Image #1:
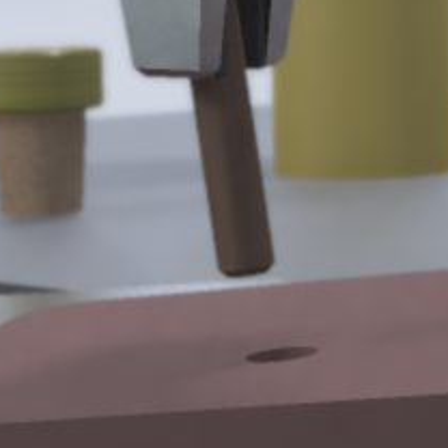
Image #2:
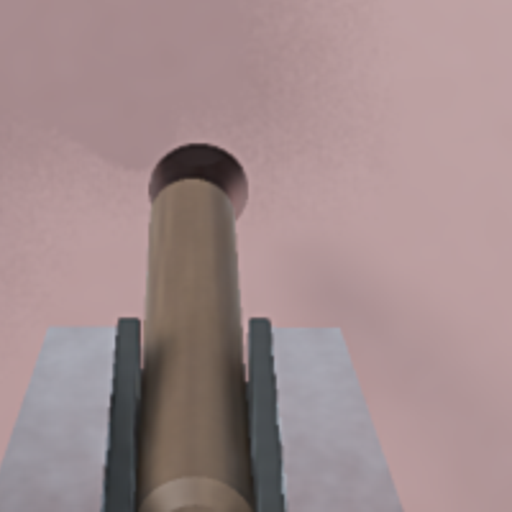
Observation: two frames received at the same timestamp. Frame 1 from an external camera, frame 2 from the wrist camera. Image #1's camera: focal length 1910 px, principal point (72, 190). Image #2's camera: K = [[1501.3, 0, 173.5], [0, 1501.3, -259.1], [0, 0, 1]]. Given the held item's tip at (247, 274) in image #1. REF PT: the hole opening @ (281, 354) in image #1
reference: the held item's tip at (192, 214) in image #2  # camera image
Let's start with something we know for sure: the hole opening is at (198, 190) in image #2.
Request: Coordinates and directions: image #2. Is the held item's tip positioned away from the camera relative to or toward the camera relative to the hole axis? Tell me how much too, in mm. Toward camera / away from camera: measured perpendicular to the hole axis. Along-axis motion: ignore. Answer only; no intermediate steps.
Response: 2.7 mm toward

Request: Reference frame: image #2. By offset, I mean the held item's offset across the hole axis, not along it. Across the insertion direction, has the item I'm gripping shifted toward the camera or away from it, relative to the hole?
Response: It has shifted toward the camera.

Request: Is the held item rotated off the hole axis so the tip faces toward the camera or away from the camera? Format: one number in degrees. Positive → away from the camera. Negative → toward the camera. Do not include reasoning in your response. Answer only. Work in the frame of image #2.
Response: 1

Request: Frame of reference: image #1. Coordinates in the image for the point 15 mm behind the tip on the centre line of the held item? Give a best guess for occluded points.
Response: (227, 140)

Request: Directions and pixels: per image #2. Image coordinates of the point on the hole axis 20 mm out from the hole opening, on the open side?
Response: (199, 326)

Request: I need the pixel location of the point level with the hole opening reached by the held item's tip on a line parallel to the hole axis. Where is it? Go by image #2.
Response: (192, 159)

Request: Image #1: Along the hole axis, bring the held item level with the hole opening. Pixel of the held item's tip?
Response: (258, 355)

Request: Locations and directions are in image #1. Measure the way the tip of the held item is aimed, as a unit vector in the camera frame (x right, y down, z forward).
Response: [0.15, 0.99, 0.06]

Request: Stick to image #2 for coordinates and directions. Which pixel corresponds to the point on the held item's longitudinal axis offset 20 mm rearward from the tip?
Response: (193, 363)

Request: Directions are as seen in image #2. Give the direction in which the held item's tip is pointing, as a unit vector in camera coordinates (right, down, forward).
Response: [0.01, -0.15, 0.99]

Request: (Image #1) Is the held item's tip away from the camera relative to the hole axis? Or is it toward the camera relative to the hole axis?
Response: Away

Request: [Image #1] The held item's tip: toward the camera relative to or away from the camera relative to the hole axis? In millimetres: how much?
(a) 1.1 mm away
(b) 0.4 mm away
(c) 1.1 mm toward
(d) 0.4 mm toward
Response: a
